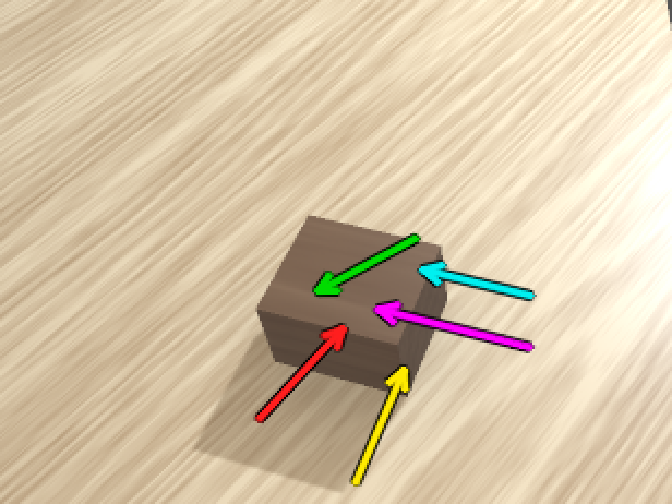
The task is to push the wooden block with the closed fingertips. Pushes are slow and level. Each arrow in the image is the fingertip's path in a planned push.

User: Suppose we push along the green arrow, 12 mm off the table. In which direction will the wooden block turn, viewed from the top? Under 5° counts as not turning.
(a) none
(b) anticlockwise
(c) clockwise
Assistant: b
